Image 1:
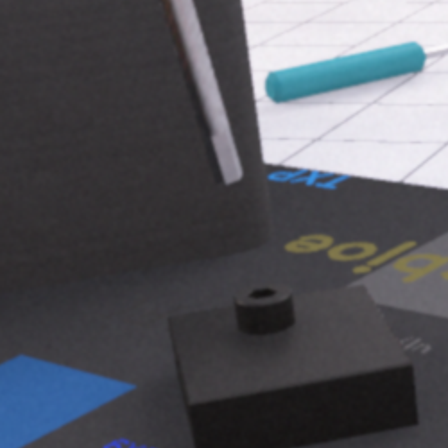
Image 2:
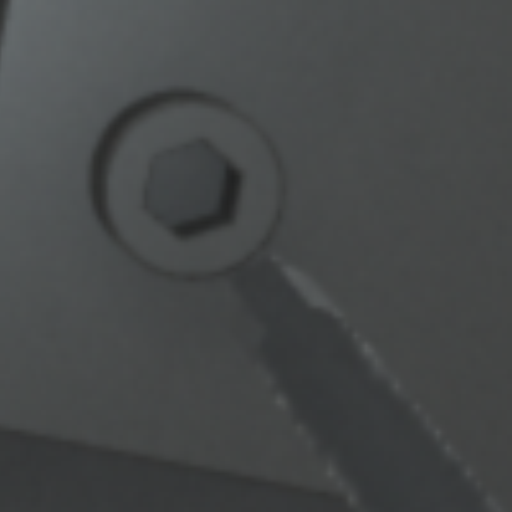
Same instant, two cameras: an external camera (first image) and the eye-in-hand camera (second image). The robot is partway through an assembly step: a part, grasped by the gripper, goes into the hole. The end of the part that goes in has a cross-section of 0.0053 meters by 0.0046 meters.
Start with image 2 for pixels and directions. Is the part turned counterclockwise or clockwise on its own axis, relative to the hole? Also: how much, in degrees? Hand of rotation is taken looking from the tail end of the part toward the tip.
10° counterclockwise
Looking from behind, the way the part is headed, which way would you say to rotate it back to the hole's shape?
Clockwise.
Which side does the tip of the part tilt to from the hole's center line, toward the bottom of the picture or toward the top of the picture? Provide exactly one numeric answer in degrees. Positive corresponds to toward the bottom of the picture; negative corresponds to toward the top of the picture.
-9
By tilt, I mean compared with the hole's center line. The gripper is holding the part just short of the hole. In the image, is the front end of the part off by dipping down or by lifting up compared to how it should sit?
up
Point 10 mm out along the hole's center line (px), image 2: (215, 208)
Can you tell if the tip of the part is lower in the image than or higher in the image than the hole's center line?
Lower
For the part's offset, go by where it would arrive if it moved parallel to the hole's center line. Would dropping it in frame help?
No
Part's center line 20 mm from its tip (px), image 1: (199, 78)
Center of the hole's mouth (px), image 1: (262, 292)
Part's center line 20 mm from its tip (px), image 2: (356, 417)
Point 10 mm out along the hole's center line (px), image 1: (255, 243)
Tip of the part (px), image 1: (229, 179)
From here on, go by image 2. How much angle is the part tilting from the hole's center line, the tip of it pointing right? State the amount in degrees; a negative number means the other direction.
-5
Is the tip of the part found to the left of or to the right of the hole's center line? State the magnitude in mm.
0.9 mm right
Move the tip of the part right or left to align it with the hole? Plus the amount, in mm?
0.9 mm left
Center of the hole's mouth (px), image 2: (193, 190)
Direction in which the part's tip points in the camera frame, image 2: [0.01, -0.22, 0.98]
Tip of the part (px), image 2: (265, 299)
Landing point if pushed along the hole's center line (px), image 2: (208, 246)
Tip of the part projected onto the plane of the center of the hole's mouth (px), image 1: (246, 298)
